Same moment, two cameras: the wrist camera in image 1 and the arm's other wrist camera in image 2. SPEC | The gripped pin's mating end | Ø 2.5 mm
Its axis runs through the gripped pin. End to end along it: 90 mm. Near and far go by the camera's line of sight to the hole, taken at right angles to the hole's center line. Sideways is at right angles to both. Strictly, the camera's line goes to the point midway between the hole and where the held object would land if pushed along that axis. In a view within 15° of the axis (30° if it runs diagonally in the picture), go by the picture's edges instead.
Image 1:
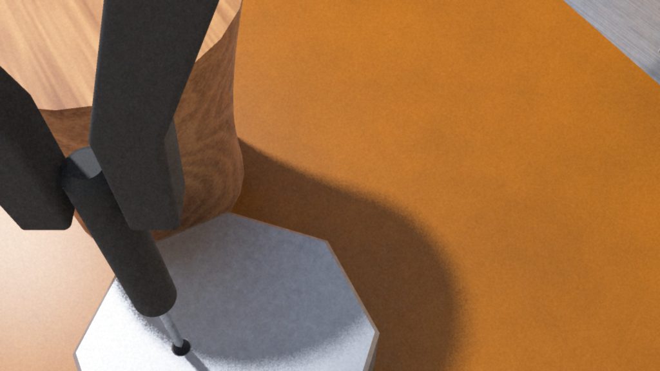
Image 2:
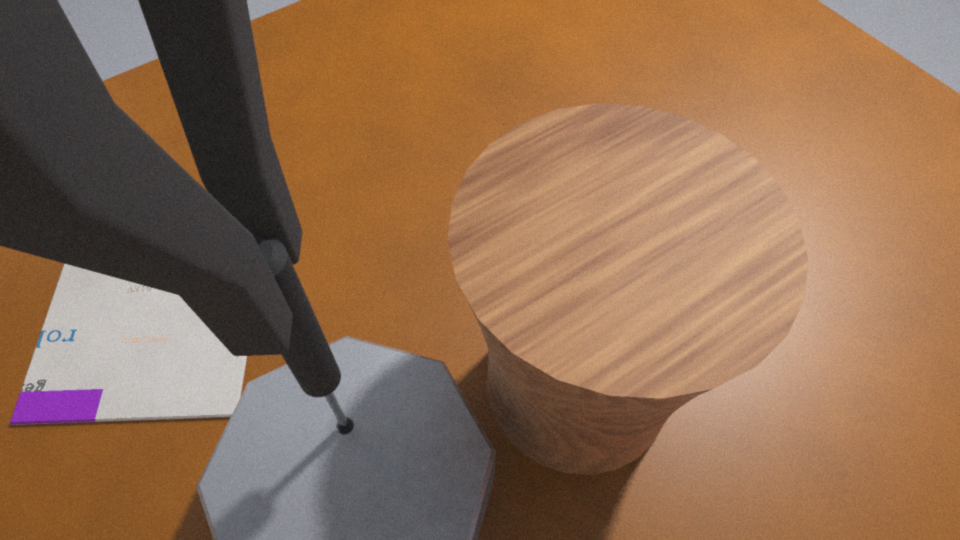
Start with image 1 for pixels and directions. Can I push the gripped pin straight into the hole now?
Yes. It's lined up and straight, so slide it straight in.
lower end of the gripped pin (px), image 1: (181, 346)
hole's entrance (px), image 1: (181, 346)
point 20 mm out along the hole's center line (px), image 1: (167, 319)
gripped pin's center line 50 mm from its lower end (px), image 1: (140, 268)
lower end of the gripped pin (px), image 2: (345, 425)
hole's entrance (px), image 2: (345, 425)
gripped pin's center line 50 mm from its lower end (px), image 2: (306, 351)
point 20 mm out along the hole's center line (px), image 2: (332, 400)
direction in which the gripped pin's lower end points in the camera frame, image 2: [0.01, 0.53, 0.85]
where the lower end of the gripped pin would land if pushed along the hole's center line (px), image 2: (345, 425)
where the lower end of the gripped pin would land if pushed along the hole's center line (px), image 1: (181, 346)
